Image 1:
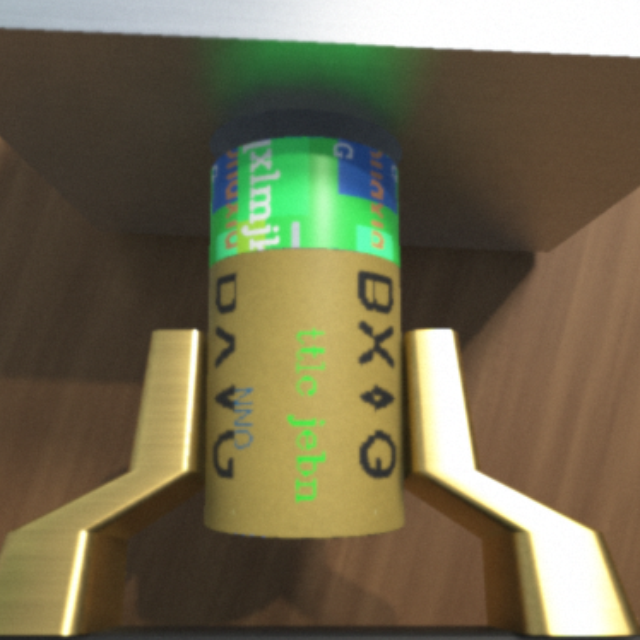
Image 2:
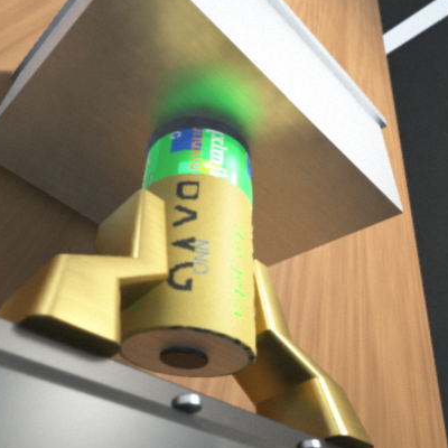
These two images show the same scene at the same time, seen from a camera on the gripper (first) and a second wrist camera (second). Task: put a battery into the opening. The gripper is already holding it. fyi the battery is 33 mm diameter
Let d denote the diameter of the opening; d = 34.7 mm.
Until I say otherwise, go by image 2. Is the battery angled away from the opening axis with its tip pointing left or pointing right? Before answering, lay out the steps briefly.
Tip at [198, 166]
50 mm back along its center line: [187, 312]
If it were straight, that would be at [180, 308]
The difference has a component of 7.4 px right
At about 4.03 px/mm, that's 7.4 / 4.03 = 1.8 mm
Its back end leans asin(1.8 / 50) = 2° that way, so its tip points left
=> Left
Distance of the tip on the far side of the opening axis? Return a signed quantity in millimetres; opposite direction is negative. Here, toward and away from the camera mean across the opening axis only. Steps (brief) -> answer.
Image 2: tip at [198, 166], opening at [197, 158]
Image 1: tip at [304, 174], opening at [305, 154]
Let g be the gap along the axis, d the offset away from image 2's camera, and s the offset to the right in image 2
s ≈ 0.7 mm
In image 2 it looks 2.4 mm out along the axis: 0.69 g + 0.72 d = 2.4
In image 1 it looks 3.5 mm out along the axis: 0.92 g + 0.3 d - 0.26 s = 3.5
Solving: g = 4.2 mm, d = -0.7 mm
=> -0.7
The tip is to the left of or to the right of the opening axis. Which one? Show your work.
Tip at [198, 166], opening at [197, 158]
Gap along the axis ≈ 4.3 mm
Pushed straight in, it lands at [199, 157]
Its miss has a component of 2.0 px right
Scale that way ≈ 3.06 px/mm
Offset = 2.0 / 3.06 = 0.7 mm
=> Right
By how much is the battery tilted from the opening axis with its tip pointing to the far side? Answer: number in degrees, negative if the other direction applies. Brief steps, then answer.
Tip at [198, 166]
50 mm back along its center line: [187, 312]
If it were straight, that would be at [180, 308]
The difference has a component of 2.8 px to the far side
At about 1.85 px/mm, that's 2.8 / 1.85 = 1.5 mm
Its back end leans asin(1.5 / 50) = 2° that way, so its tip points to the near side
=> -2
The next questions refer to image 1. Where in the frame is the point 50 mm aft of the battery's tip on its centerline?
[304, 457]
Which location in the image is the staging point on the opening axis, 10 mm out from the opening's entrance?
[303, 207]
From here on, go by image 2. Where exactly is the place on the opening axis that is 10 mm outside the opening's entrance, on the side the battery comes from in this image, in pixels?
[194, 180]
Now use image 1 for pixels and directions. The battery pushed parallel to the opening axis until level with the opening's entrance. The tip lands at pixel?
[305, 151]
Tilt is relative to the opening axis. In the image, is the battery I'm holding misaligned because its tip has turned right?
No
